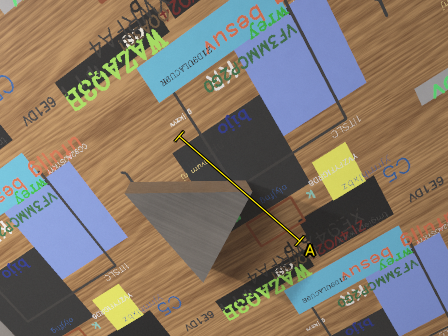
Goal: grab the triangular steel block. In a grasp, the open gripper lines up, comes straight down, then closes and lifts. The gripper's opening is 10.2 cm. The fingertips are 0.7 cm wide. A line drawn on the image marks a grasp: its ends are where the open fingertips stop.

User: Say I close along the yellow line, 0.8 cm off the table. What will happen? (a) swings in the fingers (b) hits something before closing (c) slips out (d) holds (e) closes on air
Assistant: c
